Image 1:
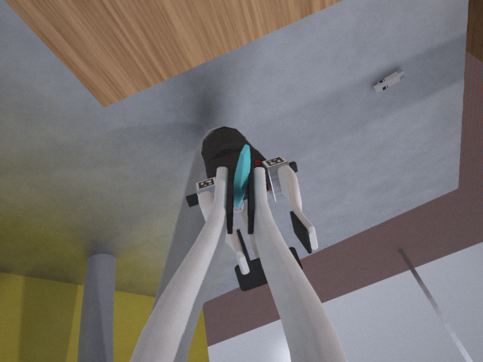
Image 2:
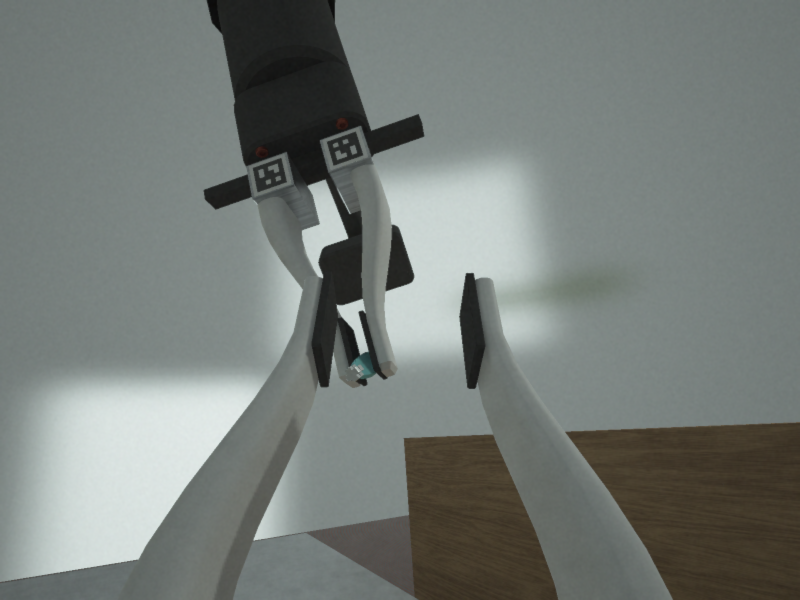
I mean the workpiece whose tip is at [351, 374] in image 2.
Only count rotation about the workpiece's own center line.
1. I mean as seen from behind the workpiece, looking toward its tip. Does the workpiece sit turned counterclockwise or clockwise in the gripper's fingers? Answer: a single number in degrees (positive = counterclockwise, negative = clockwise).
-25

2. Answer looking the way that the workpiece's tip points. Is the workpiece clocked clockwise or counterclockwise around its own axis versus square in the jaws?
clockwise

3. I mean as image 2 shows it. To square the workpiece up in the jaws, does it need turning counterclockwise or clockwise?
clockwise

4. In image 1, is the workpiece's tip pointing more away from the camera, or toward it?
away

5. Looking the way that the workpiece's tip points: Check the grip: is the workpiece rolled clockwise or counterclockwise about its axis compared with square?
clockwise
